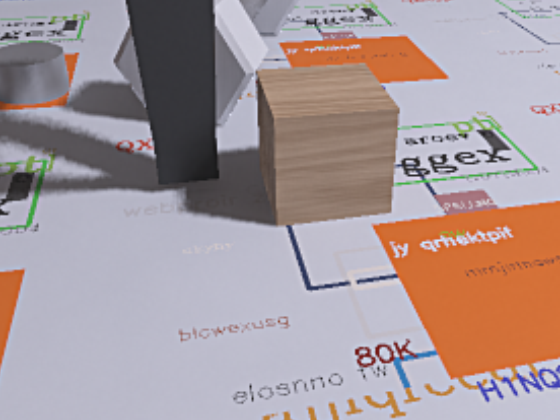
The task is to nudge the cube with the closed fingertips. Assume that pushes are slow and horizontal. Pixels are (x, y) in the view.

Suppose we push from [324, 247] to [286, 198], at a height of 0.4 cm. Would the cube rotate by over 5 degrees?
Yes
